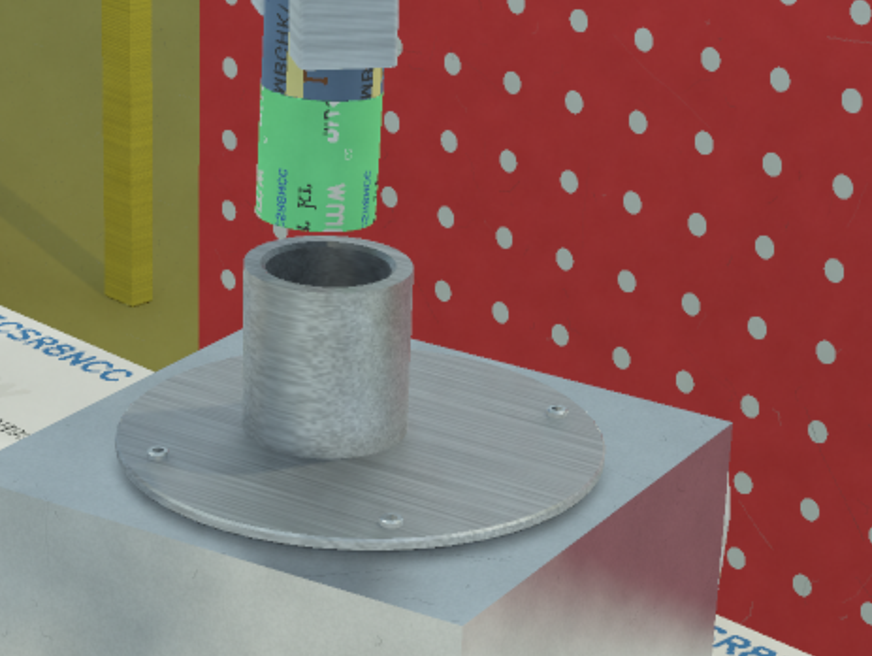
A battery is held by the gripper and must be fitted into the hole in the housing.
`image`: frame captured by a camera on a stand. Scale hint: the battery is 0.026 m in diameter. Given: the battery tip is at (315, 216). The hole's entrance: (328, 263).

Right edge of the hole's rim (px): (391, 265)
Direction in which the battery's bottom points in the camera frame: [-0.11, 0.93, 0.34]
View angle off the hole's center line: 70 deg
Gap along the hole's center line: 8.8 mm
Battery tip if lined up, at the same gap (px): (329, 225)
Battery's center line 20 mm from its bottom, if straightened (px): (317, 128)
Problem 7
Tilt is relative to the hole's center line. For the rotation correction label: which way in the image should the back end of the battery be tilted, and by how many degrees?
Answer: Left, 2°
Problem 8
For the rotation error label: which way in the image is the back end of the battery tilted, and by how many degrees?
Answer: Right, 2°
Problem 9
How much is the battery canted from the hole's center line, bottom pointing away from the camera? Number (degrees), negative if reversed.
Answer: -3
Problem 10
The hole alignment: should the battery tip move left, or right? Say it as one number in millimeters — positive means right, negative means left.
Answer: +3.1
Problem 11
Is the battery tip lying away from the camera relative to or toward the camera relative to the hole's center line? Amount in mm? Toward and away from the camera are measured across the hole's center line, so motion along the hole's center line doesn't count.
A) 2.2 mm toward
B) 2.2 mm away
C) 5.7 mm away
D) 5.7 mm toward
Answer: C
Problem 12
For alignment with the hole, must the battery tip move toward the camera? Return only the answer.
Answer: Yes
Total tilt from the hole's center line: 4 deg
